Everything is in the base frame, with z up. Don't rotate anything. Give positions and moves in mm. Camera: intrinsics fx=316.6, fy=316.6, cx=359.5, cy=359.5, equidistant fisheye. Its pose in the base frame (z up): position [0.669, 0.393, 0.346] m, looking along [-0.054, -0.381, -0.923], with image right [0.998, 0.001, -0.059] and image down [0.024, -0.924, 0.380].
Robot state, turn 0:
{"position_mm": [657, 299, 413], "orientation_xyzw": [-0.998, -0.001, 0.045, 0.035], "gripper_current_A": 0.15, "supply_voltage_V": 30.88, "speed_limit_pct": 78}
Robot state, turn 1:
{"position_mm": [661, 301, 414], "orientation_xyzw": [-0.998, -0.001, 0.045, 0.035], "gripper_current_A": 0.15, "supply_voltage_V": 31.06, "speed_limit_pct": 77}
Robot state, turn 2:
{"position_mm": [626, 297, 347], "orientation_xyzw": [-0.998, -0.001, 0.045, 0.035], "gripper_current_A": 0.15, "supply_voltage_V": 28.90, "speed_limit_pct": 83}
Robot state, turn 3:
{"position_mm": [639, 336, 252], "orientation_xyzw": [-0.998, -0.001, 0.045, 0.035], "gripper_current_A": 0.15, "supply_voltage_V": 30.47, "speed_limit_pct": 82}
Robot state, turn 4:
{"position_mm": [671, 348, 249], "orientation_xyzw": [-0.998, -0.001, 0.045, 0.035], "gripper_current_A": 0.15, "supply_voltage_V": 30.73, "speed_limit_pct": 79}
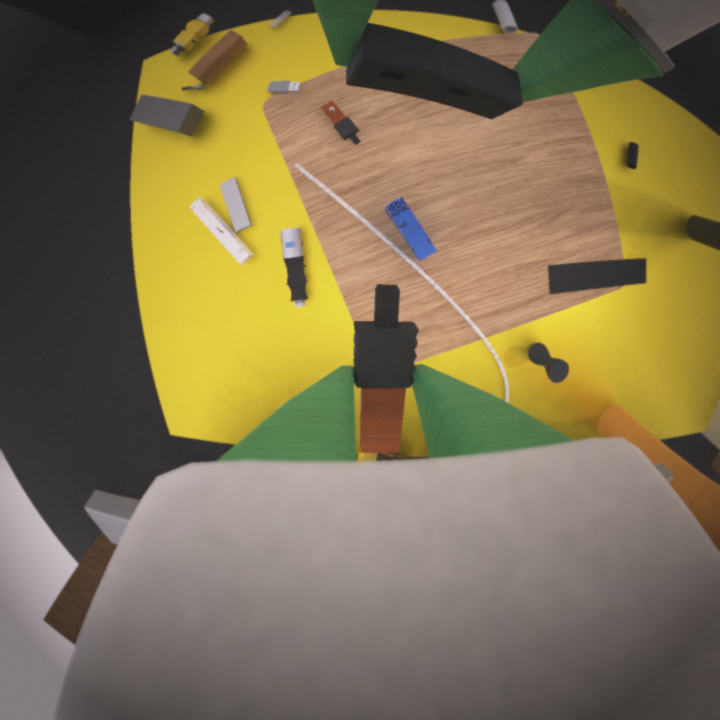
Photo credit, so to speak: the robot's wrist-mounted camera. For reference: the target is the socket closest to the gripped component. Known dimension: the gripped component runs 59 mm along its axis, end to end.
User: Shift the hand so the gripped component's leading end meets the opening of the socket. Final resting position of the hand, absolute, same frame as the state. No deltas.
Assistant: [673, 416, 246]
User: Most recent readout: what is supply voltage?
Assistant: 30.73 V
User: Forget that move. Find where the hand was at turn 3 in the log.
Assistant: [639, 336, 252]
